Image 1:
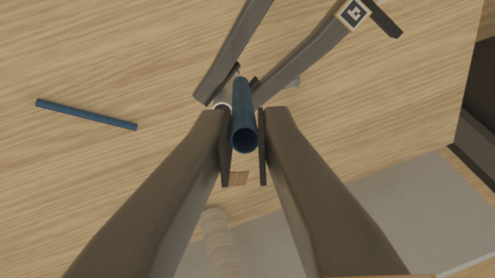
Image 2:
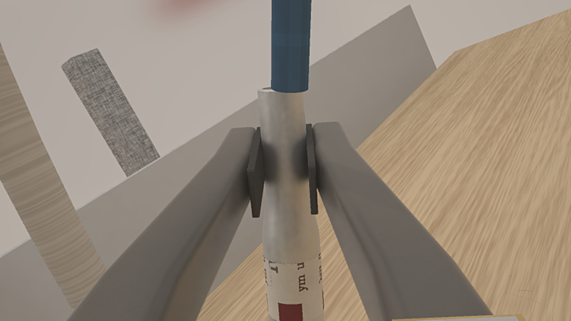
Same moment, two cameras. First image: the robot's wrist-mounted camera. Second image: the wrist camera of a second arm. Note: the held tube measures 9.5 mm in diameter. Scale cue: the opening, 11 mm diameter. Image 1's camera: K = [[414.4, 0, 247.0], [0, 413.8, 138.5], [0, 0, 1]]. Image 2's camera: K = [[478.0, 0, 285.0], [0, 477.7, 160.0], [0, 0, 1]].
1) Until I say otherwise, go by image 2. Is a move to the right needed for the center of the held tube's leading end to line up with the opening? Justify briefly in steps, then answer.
Tip at (289, 88), opening at (280, 87)
Gap along the axis ≈ 1.5 mm
Pushed straight in, it lands at (290, 94)
Its miss has a component of 9.2 px to the right
Scale that way ≈ 3.63 px/mm
Offset = 9.2 / 3.63 = 2.5 mm
Answer: no

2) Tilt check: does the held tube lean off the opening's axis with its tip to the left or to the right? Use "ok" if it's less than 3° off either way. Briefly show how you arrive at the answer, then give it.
Tip at (289, 88)
10 mm back along its center line: (290, 48)
If it were straight, that would be at (286, 47)
The difference has a component of 3.4 px to the right
At about 4.07 px/mm, that's 3.4 / 4.07 = 0.8 mm
Its tail end leans asin(0.8 / 10) = 5° that way, so its tip points to the left
Answer: left

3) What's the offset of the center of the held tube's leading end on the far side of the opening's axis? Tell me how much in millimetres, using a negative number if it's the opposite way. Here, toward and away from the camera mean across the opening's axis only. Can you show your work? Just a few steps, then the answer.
Image 2: tip at (289, 88), opening at (280, 87)
Image 1: tip at (240, 84), opening at (222, 112)
Let g be the gap along the axis, d the offset away from image 2's camera, and s the offset to the right in image 2
s ≈ 2.5 mm
In image 2 it looks -0.4 mm out along the axis: 1.0 g + 0.08 d = -0.4
In image 1 it looks -18.1 mm out along the axis: 0.39 g + 0.8 d - 0.45 s = -18.1
Solving: g = 1.4 mm, d = -21.9 mm
Answer: -21.9

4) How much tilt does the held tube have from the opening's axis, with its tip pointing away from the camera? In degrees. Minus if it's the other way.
9

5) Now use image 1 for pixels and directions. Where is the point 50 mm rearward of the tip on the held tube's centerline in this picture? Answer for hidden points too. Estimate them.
(242, 100)

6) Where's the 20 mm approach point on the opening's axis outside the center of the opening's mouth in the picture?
(220, 125)

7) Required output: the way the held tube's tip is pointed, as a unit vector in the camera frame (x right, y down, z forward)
[-0.03, -0.28, 0.96]

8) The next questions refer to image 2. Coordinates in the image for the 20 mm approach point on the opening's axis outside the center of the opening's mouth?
(275, 17)

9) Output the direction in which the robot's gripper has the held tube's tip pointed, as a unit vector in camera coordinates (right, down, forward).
[-0.02, 0.92, 0.38]

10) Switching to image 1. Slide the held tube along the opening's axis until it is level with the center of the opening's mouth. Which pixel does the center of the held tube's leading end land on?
(240, 83)
